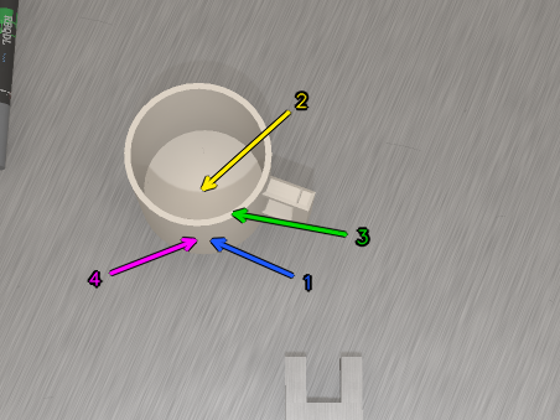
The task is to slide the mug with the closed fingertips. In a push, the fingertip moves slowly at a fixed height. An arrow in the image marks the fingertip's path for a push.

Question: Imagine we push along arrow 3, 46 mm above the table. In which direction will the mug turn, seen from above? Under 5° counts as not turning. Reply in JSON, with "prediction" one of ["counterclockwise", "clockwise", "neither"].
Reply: {"prediction": "clockwise"}
